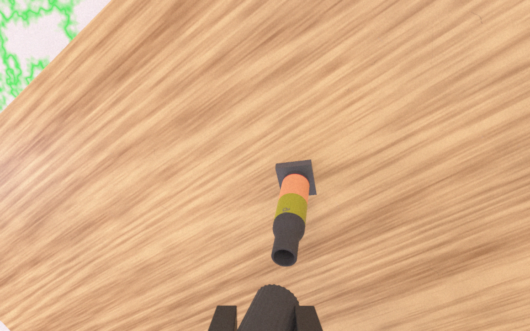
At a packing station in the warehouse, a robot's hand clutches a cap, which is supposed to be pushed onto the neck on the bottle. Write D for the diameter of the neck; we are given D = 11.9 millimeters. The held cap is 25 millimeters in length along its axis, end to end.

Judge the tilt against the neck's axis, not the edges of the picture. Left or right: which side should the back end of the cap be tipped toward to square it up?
Right
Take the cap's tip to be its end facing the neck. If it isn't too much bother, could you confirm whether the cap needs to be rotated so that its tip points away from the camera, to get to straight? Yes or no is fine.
No
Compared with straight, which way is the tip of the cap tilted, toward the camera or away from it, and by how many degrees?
Away from the camera, 8°
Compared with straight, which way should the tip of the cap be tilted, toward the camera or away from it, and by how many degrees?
Toward the camera, 8°
